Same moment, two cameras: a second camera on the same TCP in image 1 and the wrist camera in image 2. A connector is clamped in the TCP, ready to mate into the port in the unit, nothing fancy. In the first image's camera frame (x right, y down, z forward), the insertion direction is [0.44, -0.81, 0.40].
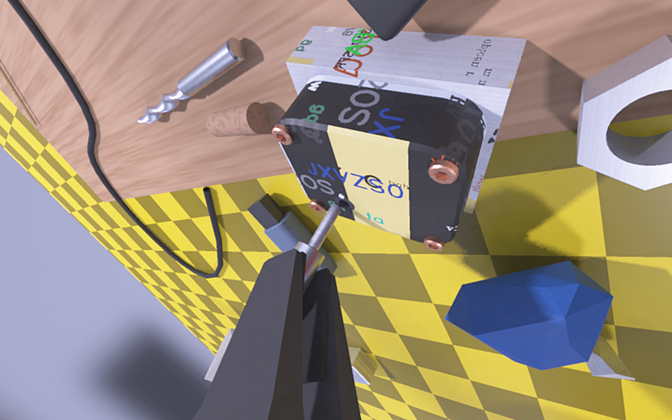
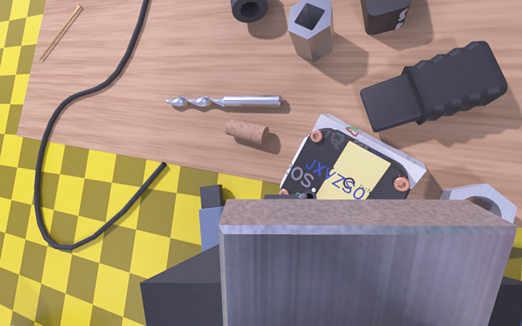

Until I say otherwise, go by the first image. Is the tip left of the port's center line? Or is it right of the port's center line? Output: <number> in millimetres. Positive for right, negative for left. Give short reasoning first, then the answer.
Tip at (337, 205), port at (344, 203)
Gap along the axis ≈ 1.0 mm
Pushed straight in, it lands at (339, 203)
Its miss has a component of 4.9 px left
Scale that way ≈ 2.84 px/mm
Offset = 4.9 / 2.84 = 1.7 mm
Answer: -1.7

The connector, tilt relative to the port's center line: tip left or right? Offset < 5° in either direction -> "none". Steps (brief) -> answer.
Tip at (337, 205)
20 mm back along its center line: (308, 254)
If it were straight, that would be at (311, 254)
The difference has a component of 2.5 px left
At about 3.0 px/mm, that's 2.5 / 3.0 = 0.8 mm
Its back end leans asin(0.8 / 20) = 2° that way, so its tip points right
Answer: none

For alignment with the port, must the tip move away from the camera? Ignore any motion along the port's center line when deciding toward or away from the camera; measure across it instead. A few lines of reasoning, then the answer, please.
The first image: tip at (337, 205), port at (344, 203)
The second image: tip at (304, 196), port at (309, 197)
Let g be the gap along the axis, d the offset away from the first image's camera, and s the offset to the right in the first image
s ≈ -1.7 mm
In the first image it looks 1.7 mm out along the axis: 0.91 g + 0.42 d = 1.7
In the second image it looks 1.9 mm out along the axis: 0.42 g + 0.89 d + 0.18 s = 1.9
Solving: g = 0.9 mm, d = 2.0 mm
Answer: no

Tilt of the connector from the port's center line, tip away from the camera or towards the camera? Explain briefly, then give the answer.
Tip at (337, 205)
20 mm back along its center line: (308, 254)
If it were straight, that would be at (311, 254)
The difference has a component of 2.2 px away from the camera
At about 0.73 px/mm, that's 2.2 / 0.73 = 3.0 mm
Its back end leans asin(3.0 / 20) = 9° that way, so its tip points towards the camera
Answer: towards
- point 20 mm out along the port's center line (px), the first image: (318, 252)
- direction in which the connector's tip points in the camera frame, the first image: [0.49, -0.83, 0.26]
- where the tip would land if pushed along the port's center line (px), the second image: (304, 196)
